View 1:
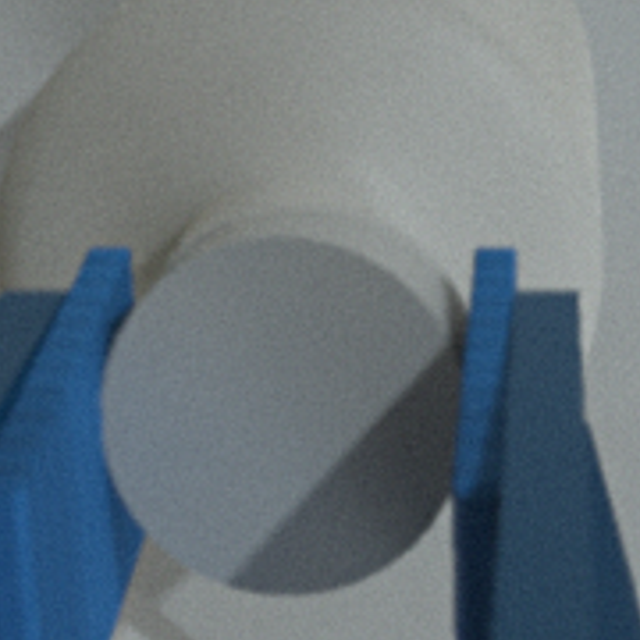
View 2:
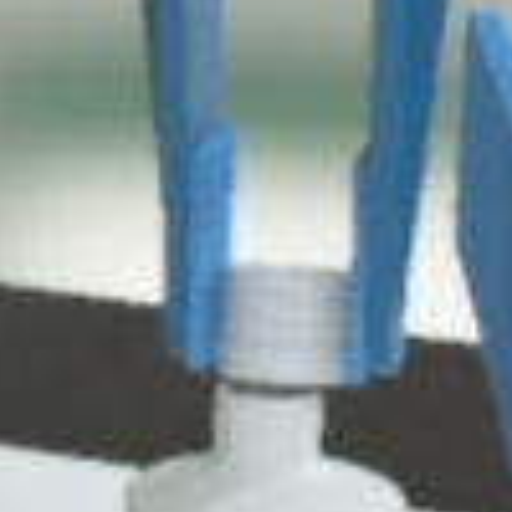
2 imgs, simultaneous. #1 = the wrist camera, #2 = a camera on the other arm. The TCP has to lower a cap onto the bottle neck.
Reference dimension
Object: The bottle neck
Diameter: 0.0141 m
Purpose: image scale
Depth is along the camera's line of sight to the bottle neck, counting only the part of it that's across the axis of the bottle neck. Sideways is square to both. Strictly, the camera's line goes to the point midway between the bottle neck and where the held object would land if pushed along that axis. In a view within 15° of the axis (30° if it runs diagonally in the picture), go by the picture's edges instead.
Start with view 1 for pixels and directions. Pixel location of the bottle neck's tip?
(270, 330)
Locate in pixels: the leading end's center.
(314, 367)
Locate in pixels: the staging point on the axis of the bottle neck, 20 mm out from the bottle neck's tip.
(225, 437)
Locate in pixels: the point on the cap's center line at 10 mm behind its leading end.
(294, 401)
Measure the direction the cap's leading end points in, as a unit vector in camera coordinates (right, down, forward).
[0.01, -0.17, 0.98]
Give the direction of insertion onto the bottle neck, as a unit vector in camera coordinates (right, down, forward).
[0.00, -0.28, 0.96]
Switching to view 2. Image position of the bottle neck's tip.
(269, 387)
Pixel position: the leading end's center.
(286, 375)
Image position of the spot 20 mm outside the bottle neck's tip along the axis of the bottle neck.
(275, 242)
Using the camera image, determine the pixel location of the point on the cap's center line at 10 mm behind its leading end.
(291, 301)
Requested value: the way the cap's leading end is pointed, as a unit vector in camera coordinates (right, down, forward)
[-0.06, 1.00, -0.01]
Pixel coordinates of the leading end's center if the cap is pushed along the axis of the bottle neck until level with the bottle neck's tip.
(286, 391)
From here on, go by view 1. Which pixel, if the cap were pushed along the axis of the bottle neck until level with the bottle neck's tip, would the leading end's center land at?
(318, 357)
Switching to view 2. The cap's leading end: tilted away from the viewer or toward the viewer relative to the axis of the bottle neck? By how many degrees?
Toward, 6°
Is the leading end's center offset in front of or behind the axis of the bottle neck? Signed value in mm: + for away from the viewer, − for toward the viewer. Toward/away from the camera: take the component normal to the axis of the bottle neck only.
-2.1
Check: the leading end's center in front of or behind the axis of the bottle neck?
In front
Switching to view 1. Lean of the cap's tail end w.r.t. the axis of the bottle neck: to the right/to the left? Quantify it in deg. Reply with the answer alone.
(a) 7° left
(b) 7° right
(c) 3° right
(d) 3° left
d
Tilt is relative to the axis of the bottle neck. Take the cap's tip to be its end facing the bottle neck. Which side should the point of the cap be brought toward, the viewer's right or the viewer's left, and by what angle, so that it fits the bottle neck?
The viewer's left, 3°
